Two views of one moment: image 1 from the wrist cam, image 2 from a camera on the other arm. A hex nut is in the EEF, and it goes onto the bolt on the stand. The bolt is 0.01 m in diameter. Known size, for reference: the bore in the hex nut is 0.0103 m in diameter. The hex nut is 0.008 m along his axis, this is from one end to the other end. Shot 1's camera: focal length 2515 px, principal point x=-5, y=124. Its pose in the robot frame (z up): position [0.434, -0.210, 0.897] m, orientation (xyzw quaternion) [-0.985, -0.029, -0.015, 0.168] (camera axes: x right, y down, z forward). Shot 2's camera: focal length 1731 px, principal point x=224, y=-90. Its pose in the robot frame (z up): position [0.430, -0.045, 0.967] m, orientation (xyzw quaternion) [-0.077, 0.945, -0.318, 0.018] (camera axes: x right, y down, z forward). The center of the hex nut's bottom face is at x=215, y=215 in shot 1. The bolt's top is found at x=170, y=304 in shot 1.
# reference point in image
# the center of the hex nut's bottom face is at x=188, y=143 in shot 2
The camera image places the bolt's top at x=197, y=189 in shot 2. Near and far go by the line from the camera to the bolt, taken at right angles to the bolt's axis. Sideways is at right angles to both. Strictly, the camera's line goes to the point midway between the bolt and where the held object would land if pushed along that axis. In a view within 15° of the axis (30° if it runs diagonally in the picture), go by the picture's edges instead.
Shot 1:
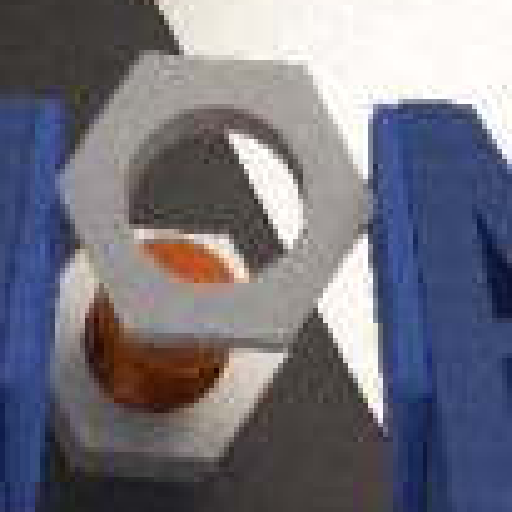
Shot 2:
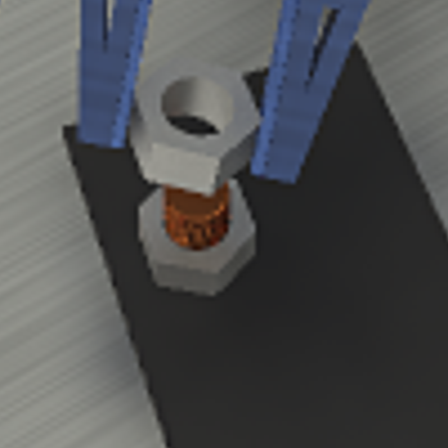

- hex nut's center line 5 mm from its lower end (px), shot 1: x=215, y=203
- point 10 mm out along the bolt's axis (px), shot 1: x=187, y=262
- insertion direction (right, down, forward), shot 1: [-0.04, 0.33, 0.94]
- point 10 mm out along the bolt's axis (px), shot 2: x=197, y=156
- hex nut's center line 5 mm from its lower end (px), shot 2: x=193, y=121
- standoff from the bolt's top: 15.8 mm
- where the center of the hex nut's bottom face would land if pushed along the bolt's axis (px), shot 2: x=188, y=196
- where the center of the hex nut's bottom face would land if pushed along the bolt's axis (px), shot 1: x=186, y=286

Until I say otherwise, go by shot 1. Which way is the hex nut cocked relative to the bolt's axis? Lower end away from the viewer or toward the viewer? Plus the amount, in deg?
away, 11°

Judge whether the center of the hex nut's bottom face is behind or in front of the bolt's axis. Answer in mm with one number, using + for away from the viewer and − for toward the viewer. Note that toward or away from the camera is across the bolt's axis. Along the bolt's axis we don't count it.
1.6
